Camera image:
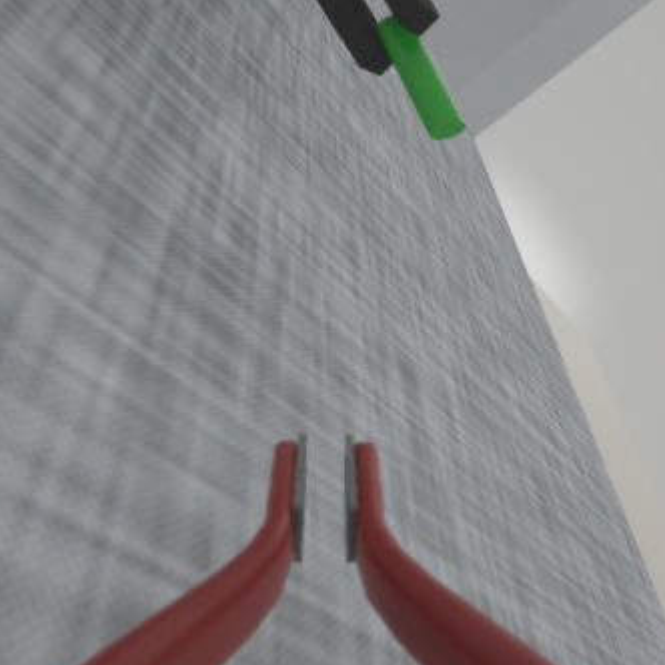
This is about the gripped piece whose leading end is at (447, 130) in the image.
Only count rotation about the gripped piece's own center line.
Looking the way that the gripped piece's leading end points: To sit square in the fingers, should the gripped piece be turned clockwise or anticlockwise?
Anticlockwise
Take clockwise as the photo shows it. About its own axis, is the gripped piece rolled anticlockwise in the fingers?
Yes
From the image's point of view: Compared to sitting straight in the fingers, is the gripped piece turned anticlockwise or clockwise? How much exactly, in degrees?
30 degrees anticlockwise
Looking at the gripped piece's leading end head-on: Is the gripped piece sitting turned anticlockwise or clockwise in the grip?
Anticlockwise
